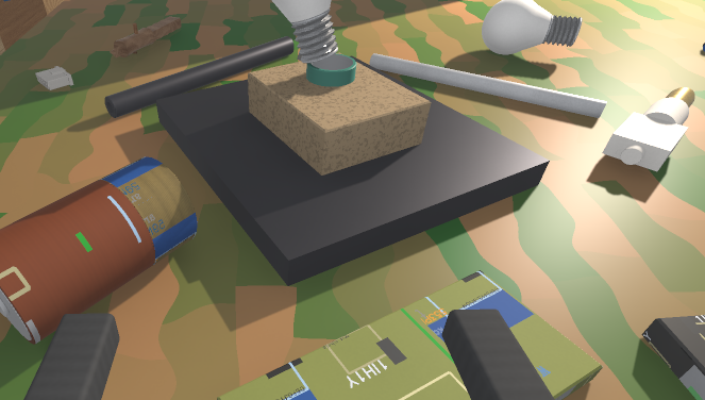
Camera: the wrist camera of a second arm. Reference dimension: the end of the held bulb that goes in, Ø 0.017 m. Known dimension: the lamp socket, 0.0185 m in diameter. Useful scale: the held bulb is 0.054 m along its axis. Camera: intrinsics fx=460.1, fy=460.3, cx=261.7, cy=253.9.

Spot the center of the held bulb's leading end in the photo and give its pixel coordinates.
(319, 56)
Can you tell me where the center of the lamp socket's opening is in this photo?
(331, 61)
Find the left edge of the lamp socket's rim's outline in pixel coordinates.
(310, 61)
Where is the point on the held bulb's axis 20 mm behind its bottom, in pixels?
(307, 6)
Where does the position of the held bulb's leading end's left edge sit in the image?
(302, 61)
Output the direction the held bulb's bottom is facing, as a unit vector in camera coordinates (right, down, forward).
[0.32, 0.77, 0.55]
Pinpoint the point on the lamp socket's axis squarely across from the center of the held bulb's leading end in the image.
(332, 55)
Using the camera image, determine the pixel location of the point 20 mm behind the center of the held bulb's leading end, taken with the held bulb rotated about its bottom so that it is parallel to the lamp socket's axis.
(323, 4)
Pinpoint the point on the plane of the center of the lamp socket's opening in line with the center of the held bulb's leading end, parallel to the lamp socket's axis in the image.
(319, 62)
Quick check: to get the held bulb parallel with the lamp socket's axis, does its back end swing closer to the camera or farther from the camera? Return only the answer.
Closer
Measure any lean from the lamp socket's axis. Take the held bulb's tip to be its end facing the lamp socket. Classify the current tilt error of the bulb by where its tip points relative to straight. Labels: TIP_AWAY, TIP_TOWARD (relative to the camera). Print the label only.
TIP_TOWARD
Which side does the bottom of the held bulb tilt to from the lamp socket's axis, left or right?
Right
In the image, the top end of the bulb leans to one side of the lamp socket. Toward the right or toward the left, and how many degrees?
Toward the left, 18°
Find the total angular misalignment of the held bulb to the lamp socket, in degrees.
19 degrees
